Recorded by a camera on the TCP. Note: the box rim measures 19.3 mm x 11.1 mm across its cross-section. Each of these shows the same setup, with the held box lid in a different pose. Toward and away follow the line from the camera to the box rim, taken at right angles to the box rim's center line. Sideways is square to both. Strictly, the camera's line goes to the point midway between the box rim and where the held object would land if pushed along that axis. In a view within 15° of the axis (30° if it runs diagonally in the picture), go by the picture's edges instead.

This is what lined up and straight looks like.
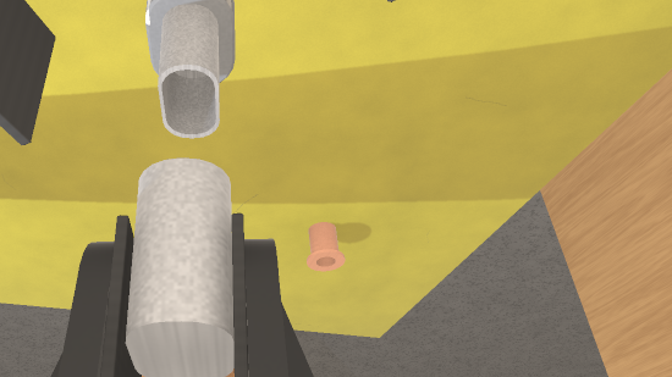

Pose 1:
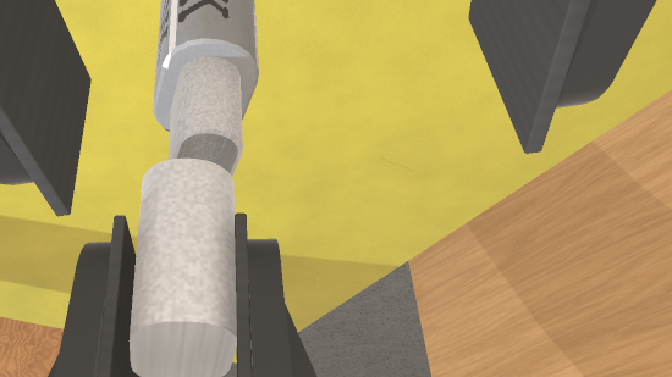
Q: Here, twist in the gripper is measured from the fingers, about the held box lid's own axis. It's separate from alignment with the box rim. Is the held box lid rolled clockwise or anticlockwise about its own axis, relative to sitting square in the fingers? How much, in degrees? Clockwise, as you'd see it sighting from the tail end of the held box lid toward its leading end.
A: Clockwise, 6.8°
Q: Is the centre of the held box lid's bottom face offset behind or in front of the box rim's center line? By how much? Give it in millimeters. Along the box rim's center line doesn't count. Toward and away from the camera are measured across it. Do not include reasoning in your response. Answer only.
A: Behind, 1.9 mm
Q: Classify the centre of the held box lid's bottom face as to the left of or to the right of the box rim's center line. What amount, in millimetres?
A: Left, 2.7 mm
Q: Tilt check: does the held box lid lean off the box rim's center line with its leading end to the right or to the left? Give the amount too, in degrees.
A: 0.0°
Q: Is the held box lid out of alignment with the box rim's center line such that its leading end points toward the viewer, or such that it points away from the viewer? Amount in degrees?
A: 0.0°
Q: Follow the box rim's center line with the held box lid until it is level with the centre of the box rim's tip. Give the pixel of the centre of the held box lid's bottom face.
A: (187, 173)
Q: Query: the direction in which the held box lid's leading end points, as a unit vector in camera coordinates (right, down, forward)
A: [-0.01, -0.83, 0.56]

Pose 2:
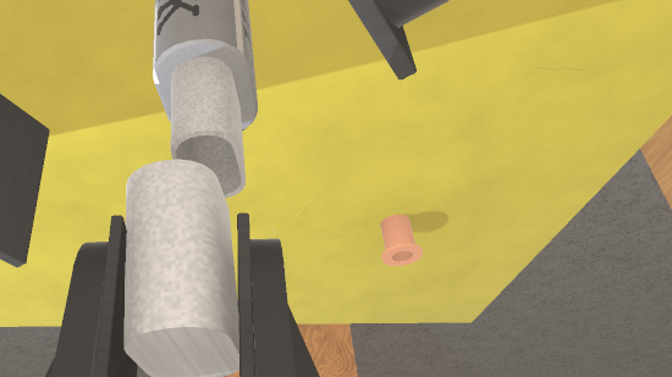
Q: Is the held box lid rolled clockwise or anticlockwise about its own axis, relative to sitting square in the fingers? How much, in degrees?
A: Anticlockwise, 10.4°
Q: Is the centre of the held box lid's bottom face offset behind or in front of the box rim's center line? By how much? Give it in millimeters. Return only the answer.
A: Behind, 1.2 mm
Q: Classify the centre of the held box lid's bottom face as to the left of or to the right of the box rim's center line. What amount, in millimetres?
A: Left, 5.2 mm
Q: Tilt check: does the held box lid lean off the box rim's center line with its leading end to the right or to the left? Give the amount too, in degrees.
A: Left, 2.0°
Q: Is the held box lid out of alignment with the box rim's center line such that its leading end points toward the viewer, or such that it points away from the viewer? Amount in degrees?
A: Toward, 1.2°
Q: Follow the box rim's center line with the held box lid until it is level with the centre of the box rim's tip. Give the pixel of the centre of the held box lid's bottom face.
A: (180, 172)
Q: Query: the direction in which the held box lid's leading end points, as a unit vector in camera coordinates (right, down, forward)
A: [-0.07, -0.85, 0.52]

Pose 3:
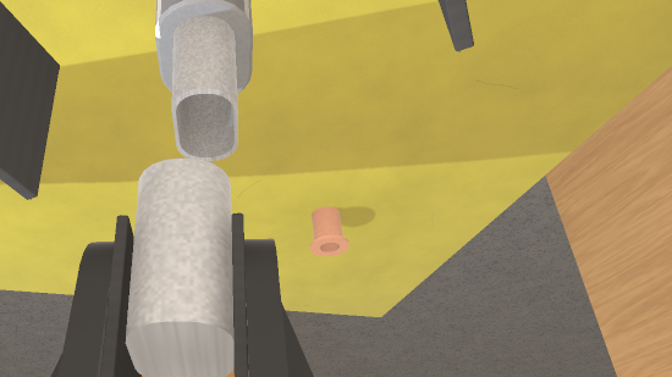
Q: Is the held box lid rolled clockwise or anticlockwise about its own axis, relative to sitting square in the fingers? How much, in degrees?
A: 0.0°
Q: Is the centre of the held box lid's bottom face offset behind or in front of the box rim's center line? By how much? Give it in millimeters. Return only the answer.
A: Behind, 4.5 mm
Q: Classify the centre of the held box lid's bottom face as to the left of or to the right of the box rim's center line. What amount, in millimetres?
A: Left, 3.3 mm
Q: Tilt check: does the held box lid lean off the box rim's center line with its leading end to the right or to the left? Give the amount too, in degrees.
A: Right, 1.0°
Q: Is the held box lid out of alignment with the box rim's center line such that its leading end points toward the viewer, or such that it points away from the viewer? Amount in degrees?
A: Away, 2.9°
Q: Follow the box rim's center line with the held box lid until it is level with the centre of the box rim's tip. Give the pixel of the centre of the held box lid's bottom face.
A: (187, 143)
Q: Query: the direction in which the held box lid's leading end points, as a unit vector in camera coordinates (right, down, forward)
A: [-0.01, -0.83, 0.56]

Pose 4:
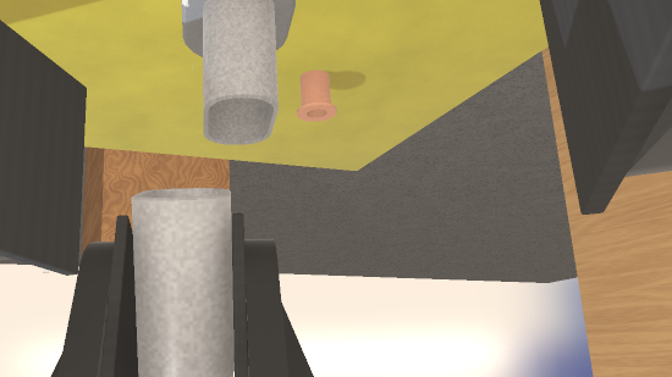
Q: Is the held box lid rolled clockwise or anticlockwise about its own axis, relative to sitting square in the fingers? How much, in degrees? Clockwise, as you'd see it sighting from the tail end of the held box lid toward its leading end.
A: Clockwise, 0.1°
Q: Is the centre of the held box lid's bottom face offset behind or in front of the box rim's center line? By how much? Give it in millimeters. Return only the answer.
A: Behind, 4.2 mm
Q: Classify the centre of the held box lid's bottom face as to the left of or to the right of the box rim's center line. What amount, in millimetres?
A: Left, 9.0 mm
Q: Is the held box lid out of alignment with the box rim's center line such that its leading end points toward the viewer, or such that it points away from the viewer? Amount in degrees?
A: Toward, 21.0°
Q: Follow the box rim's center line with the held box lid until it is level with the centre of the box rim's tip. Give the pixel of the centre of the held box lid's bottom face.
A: (183, 132)
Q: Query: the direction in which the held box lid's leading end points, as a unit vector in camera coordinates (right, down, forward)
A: [-0.02, -0.99, -0.12]

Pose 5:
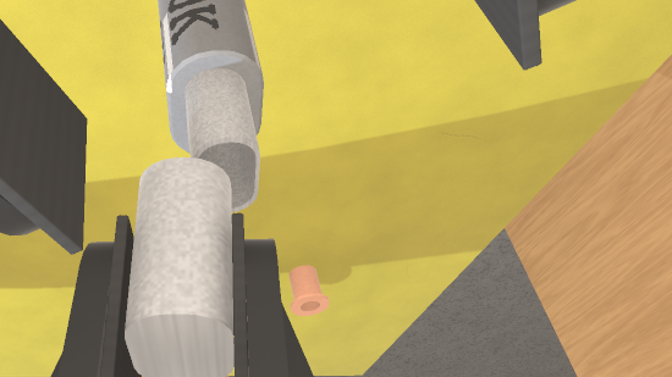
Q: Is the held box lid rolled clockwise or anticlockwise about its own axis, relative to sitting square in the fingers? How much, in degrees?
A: Anticlockwise, 0.2°
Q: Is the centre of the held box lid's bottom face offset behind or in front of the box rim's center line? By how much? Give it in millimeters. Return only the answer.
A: Behind, 1.9 mm
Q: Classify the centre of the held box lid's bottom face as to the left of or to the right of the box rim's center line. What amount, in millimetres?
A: Left, 7.2 mm
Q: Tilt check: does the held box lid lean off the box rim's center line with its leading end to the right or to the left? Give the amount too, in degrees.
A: Right, 6.4°
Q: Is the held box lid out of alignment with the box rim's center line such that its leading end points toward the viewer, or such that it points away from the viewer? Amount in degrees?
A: Toward, 0.2°
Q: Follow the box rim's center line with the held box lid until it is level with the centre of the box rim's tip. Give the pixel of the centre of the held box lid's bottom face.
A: (186, 190)
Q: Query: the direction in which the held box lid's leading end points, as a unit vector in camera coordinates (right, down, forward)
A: [-0.01, -0.80, 0.60]

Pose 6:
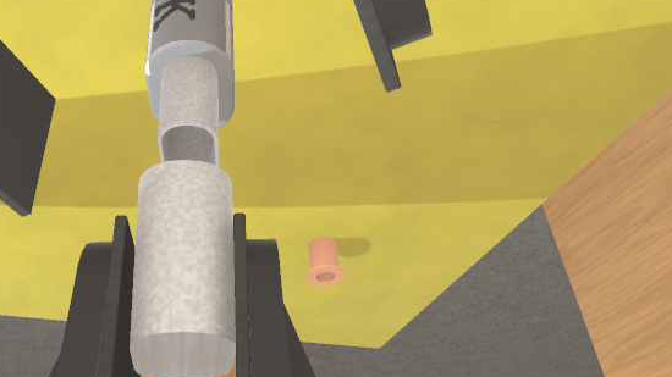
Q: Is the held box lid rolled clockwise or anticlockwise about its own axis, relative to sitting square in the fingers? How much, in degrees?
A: Clockwise, 4.2°
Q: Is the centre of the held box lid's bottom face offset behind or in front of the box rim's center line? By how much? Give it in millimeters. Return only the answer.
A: In front, 6.6 mm
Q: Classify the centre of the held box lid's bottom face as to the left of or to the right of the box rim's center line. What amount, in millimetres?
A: Left, 0.5 mm
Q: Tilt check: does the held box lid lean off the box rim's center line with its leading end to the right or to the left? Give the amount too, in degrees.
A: Left, 0.9°
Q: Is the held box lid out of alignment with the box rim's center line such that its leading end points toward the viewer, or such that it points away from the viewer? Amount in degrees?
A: Toward, 4.3°
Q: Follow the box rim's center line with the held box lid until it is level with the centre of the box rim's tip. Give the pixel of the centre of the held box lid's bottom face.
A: (187, 132)
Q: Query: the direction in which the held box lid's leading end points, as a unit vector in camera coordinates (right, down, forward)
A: [-0.02, -0.87, 0.49]

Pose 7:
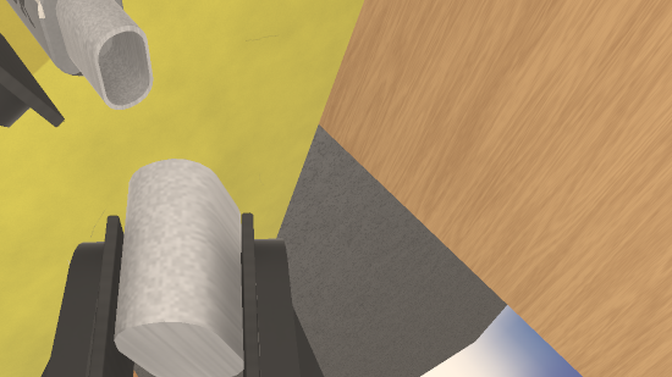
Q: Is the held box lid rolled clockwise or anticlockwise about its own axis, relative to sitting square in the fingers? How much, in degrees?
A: Anticlockwise, 20.8°
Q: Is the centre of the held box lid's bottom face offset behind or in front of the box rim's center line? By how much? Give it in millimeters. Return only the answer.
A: Behind, 0.9 mm
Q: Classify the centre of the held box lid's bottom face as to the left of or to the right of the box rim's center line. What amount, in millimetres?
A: Left, 6.4 mm
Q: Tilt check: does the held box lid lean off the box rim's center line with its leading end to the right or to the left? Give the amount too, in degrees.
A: Right, 30.9°
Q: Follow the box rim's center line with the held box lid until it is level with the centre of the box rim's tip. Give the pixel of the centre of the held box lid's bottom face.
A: (101, 93)
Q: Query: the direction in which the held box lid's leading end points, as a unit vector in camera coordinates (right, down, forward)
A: [-0.01, -0.83, 0.56]
